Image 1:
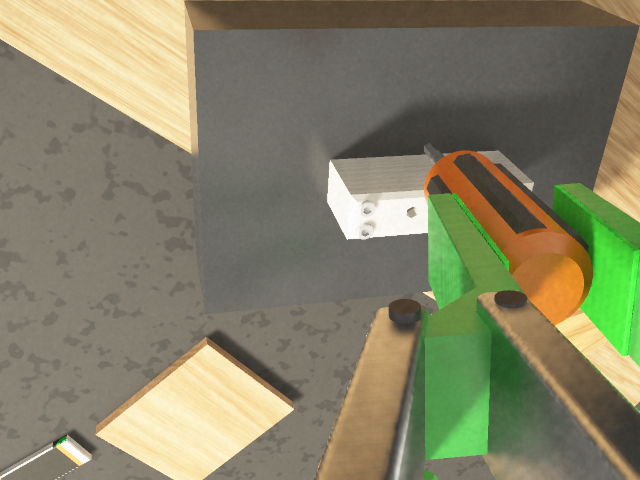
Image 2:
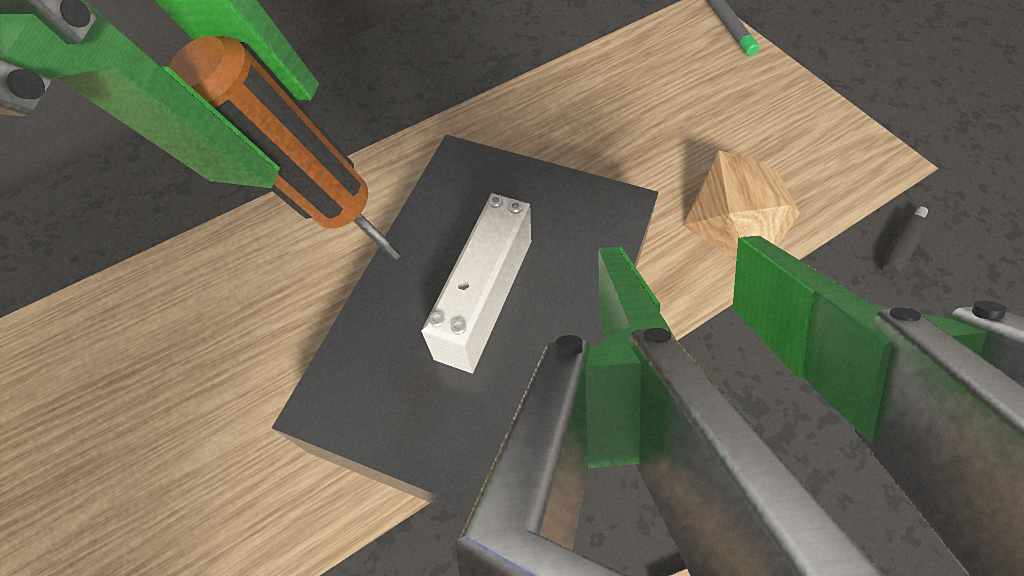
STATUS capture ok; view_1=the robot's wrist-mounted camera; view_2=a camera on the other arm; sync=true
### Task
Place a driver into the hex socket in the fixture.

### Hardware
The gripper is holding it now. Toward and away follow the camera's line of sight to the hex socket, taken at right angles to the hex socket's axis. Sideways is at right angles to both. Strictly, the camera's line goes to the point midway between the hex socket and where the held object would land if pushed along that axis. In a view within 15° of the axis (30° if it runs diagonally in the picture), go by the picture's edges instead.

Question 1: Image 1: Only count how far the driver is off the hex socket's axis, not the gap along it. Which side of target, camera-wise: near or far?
Near.

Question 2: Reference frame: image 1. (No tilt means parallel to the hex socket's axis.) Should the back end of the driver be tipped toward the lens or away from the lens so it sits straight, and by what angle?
Away from the lens, 13.7°

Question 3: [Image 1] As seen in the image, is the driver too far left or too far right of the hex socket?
Too far right

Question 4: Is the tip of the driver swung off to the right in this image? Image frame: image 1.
Yes.
